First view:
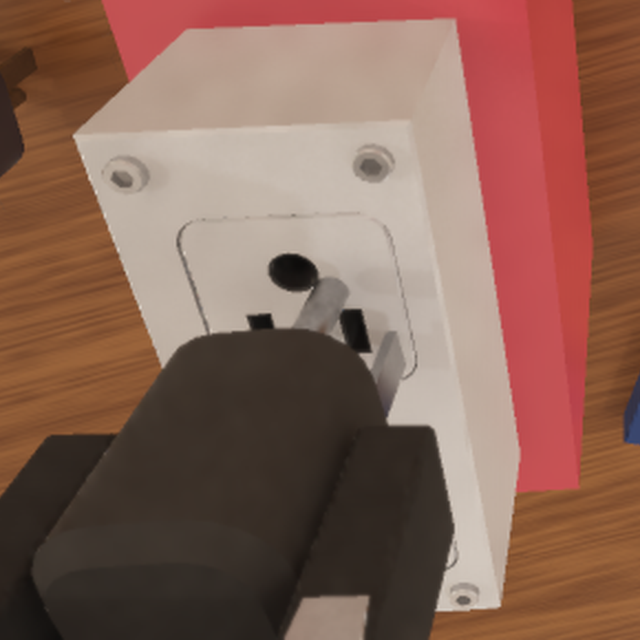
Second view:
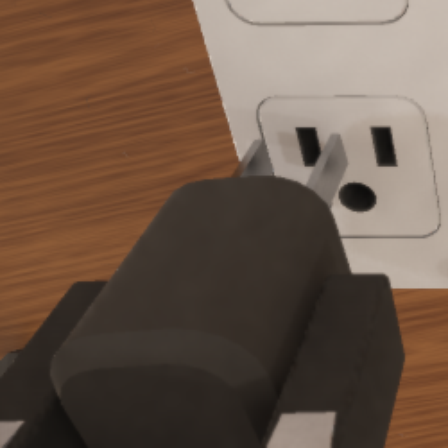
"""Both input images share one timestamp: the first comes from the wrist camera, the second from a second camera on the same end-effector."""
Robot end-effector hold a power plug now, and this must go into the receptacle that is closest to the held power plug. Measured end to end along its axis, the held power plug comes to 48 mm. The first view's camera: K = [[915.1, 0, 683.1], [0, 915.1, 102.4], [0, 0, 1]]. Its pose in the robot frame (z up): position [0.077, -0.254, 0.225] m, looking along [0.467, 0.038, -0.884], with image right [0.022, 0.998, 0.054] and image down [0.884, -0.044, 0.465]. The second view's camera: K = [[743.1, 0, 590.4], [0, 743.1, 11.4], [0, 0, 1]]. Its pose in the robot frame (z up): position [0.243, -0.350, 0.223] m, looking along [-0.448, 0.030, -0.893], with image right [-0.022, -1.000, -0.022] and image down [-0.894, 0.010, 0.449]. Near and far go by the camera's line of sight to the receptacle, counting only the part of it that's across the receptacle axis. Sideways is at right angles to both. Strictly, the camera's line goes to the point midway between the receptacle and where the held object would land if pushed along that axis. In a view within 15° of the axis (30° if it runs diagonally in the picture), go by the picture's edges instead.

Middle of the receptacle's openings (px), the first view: (302, 306)
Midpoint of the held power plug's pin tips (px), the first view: (343, 321)
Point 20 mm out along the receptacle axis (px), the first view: (250, 414)
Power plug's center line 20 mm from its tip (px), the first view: (291, 433)
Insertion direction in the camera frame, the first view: [-0.05, -0.47, 0.88]
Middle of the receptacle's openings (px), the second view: (351, 170)
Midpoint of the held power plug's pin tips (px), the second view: (310, 174)
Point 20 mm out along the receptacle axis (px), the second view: (310, 256)
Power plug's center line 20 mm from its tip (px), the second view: (266, 263)
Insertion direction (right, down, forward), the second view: [0.02, -0.45, 0.89]
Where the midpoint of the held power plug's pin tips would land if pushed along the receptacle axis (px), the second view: (315, 165)
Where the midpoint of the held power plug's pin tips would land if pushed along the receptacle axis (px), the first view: (348, 310)
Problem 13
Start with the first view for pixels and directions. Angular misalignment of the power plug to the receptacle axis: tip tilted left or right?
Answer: Right
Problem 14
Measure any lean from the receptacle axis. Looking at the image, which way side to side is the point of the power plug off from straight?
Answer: Right
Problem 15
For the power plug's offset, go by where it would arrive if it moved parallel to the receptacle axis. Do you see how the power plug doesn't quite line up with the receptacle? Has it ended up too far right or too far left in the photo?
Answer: It's ended up too far right.
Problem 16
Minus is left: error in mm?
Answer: 6.0 mm
